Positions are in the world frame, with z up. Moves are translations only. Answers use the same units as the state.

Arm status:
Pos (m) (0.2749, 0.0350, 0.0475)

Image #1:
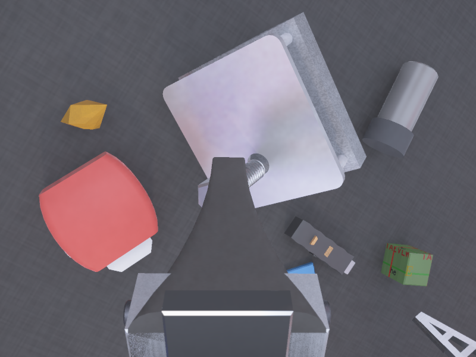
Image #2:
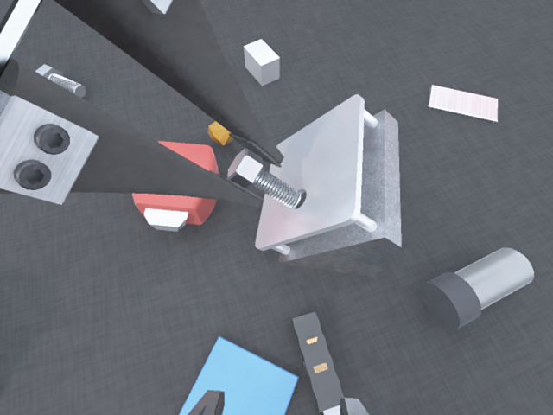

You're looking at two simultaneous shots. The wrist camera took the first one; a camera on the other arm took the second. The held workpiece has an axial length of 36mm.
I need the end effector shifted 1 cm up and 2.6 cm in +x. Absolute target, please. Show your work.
Now at (0.2749, 0.0350, 0.0475)
Move by (0.0260, 0.0000, 0.0100)
x: 0.2749 + 0.0260 = 0.3009
y: 0.0350 + 0.0000 = 0.0350
z: 0.0475 + 0.0100 = 0.0575
=> (0.3009, 0.0350, 0.0575)
